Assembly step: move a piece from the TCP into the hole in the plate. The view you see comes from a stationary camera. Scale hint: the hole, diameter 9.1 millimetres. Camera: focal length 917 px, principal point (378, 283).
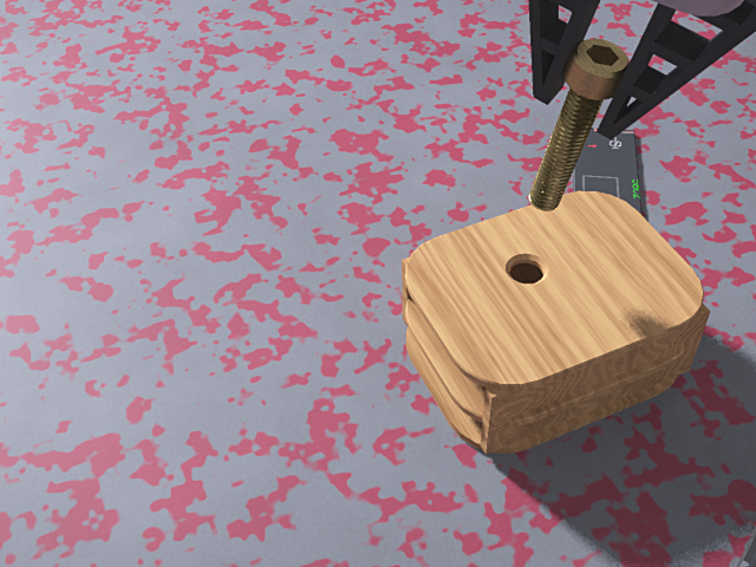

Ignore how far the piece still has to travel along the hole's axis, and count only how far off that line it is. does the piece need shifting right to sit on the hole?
no
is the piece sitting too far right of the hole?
yes
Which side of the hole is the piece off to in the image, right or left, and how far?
Right, 1.9 mm
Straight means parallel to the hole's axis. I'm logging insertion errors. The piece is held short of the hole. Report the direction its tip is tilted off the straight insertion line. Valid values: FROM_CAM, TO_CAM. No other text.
FROM_CAM
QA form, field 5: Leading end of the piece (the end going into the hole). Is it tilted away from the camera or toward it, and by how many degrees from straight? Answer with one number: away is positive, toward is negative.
4°
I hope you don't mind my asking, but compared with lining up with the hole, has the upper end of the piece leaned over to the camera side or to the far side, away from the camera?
Camera side
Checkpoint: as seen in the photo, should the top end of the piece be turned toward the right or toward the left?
left
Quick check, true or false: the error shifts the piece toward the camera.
False
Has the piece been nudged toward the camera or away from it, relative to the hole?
Away from it
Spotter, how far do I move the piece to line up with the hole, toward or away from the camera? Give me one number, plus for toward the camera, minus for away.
+4.7 mm
